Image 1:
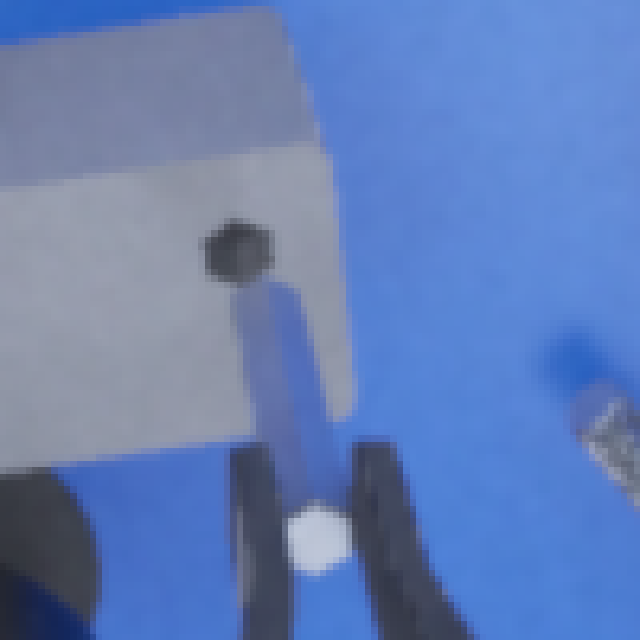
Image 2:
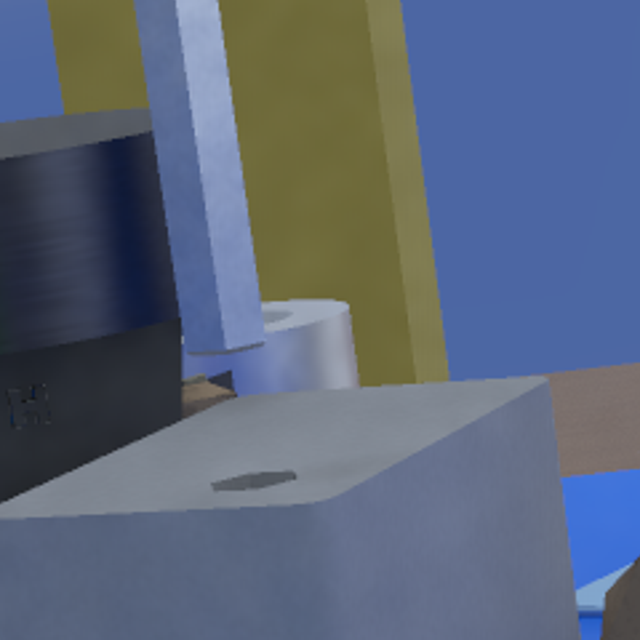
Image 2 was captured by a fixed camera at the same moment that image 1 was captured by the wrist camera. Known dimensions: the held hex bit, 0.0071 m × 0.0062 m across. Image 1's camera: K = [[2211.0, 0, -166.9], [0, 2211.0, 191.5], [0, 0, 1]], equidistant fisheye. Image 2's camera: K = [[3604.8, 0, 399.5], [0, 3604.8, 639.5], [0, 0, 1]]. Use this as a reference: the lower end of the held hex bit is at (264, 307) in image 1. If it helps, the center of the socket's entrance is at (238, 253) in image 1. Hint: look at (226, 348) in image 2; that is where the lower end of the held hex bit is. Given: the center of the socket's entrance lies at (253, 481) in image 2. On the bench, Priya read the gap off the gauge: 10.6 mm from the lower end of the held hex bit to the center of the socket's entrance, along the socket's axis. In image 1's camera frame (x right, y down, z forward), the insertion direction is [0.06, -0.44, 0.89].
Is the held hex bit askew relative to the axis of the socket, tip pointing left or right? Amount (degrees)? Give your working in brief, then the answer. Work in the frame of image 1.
Tip at (264, 307)
30 mm back along its center line: (305, 494)
If it were straight, that would be at (304, 494)
The difference has a component of 0.7 px right
At about 12.72 px/mm, that's 0.7 / 12.72 = 0.1 mm
Its tail end leans asin(0.1 / 30) = 0° that way
=> 0°
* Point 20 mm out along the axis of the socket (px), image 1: (261, 361)
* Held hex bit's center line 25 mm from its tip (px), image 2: (178, 19)
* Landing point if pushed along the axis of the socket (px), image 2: (246, 484)
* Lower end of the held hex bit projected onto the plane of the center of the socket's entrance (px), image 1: (252, 251)
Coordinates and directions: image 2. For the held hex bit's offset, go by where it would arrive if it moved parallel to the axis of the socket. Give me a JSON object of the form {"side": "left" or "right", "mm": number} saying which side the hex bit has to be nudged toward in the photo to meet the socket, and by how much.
{"side": "right", "mm": 0.6}
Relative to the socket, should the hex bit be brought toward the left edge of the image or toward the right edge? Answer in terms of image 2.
It should be brought toward the right edge.
